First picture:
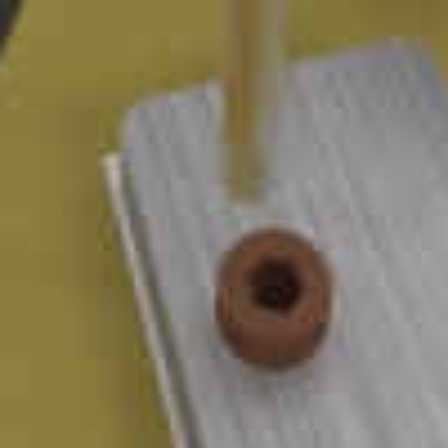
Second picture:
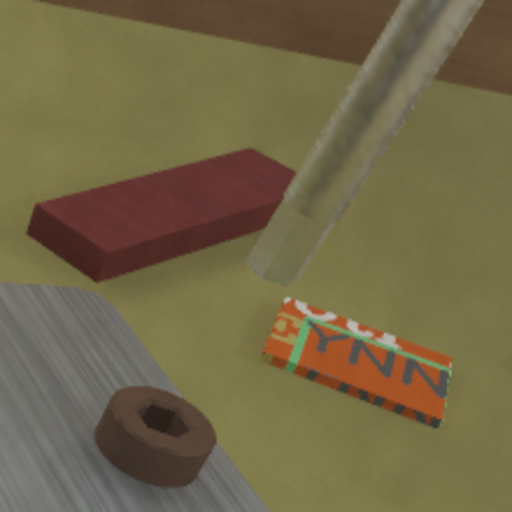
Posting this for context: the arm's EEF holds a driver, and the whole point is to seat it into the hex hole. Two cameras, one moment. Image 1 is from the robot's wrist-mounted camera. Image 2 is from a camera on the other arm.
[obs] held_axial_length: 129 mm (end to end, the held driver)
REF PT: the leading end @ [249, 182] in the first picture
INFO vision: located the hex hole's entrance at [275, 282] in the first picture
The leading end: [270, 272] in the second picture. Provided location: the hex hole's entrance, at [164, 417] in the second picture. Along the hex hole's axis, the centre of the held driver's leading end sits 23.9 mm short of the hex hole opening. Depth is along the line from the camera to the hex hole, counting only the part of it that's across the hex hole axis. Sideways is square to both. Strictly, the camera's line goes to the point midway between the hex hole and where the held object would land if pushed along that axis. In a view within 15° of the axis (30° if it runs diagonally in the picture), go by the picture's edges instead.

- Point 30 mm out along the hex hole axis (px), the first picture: [287, 131]
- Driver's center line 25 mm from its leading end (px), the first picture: [255, 30]
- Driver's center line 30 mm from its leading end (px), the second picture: [407, 54]
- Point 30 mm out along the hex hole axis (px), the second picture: [266, 233]
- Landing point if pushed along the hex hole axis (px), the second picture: [190, 413]
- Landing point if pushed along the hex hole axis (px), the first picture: [242, 301]
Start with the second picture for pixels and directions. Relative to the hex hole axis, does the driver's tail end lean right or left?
Right
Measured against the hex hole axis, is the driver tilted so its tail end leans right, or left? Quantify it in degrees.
Right, 2°
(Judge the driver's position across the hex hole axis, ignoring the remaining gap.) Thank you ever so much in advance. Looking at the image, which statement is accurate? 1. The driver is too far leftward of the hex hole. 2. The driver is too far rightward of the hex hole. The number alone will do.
2
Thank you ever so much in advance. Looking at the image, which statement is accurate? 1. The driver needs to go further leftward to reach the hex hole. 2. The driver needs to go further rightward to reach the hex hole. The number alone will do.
1
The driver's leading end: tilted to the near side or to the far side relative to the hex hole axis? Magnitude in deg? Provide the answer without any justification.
Far side, 3°
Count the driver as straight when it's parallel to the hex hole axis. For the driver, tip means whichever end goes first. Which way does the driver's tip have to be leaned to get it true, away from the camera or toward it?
Toward
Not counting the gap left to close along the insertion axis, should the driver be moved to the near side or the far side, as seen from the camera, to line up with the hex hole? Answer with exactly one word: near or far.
near
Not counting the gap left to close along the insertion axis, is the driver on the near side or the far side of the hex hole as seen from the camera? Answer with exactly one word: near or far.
far
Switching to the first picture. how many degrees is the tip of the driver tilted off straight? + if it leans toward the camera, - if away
+3°
